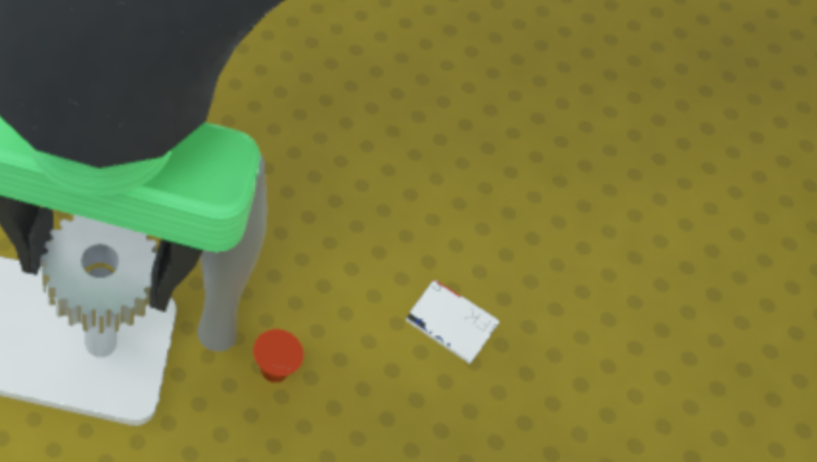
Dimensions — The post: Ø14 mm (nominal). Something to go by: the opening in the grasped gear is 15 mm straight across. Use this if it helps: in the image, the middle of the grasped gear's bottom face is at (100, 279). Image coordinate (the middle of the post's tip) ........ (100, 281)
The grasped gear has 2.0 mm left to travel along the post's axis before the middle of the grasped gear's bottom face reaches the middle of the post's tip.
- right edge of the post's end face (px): (114, 281)
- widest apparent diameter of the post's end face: 29 px
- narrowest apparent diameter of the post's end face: 26 px
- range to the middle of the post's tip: 59.7 cm
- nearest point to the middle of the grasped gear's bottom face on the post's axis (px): (100, 278)
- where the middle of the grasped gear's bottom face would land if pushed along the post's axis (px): (100, 281)
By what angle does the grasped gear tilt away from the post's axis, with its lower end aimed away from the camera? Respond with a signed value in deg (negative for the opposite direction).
0.1
